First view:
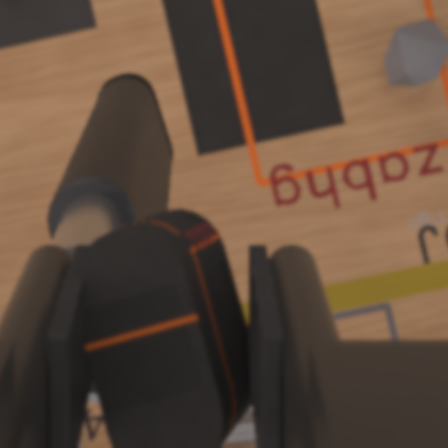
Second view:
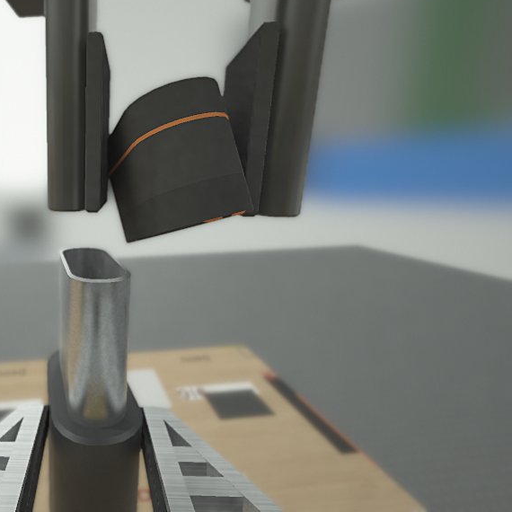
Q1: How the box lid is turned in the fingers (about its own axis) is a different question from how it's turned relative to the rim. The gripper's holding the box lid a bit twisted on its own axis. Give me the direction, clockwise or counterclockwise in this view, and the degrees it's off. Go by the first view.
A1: Counterclockwise, 17°
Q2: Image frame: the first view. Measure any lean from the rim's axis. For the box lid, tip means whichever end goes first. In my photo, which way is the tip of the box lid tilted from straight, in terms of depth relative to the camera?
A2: Away from the camera
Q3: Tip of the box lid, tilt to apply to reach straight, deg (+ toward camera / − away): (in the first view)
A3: 10°
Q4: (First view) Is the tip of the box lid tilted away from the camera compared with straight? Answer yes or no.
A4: yes
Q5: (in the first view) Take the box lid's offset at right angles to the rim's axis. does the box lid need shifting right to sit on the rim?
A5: no
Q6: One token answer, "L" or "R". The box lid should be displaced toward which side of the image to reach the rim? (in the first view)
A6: L
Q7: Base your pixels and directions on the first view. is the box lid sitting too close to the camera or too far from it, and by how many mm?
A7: too close to the camera, 5 mm
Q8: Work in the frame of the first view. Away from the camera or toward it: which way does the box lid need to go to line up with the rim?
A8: away
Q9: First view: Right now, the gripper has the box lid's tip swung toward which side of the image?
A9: Right
